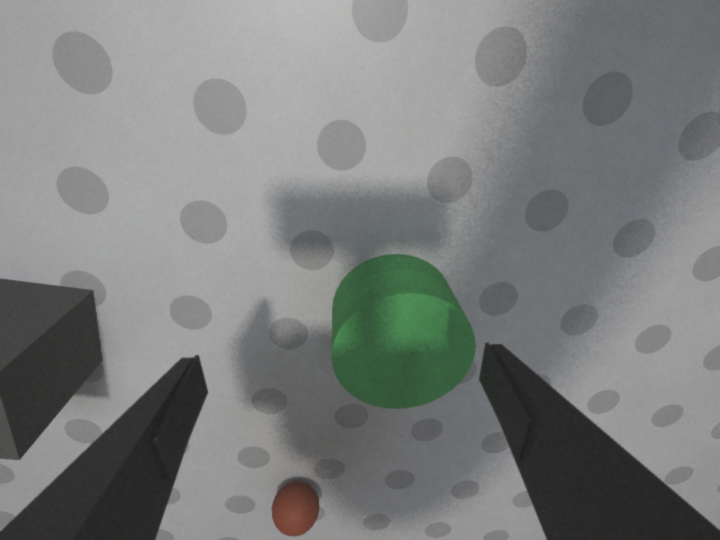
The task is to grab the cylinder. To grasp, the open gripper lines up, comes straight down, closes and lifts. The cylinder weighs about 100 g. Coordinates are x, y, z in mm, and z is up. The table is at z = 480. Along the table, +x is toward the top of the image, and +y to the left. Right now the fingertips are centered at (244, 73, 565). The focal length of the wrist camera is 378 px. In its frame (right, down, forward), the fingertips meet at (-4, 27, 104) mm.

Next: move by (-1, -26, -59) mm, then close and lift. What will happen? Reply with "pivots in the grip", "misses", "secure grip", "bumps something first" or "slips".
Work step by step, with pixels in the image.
Open fingertips: (312, 274) and (493, 268)
Their height above the table: 26 mm
Way in: clear.
The fingers overlap it by 12 mm from their tips.
They meet a corner or a slope.
That's too steep for friction to hold.
Answer: slips
